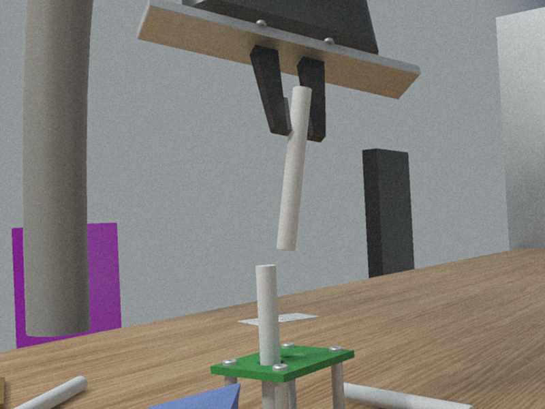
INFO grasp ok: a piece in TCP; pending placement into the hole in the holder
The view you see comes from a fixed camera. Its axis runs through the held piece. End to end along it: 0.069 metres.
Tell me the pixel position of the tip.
(285, 250)
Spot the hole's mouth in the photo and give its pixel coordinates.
(292, 355)
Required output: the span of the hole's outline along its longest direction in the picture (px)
23 px
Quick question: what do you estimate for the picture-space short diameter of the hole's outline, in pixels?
4 px
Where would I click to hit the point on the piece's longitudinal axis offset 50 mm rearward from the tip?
(297, 133)
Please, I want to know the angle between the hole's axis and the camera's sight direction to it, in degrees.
79 degrees
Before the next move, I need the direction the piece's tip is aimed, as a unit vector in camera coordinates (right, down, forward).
[-0.10, 0.99, -0.09]
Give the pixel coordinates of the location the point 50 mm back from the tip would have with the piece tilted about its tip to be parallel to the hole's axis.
(279, 131)
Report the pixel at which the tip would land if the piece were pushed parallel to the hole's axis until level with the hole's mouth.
(291, 353)
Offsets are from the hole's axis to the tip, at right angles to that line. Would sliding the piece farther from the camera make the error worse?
Yes
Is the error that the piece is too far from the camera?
Yes
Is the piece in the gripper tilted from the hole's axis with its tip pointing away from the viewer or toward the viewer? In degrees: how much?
toward, 4 degrees
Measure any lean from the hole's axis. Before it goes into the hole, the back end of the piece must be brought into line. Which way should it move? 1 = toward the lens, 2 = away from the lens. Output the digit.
1
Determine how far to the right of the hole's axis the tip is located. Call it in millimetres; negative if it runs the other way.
-0.6
